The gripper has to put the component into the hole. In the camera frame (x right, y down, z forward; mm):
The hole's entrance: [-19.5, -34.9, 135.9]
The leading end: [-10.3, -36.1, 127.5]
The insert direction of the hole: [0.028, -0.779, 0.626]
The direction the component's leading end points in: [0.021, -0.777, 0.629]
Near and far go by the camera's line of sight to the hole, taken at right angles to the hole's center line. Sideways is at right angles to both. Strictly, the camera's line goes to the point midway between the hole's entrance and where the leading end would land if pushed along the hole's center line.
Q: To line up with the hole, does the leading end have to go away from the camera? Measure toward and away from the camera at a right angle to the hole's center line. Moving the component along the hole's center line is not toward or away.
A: Yes

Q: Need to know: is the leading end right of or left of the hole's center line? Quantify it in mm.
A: Right, 7.6 mm

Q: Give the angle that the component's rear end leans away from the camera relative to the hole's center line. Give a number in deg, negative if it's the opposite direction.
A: 0
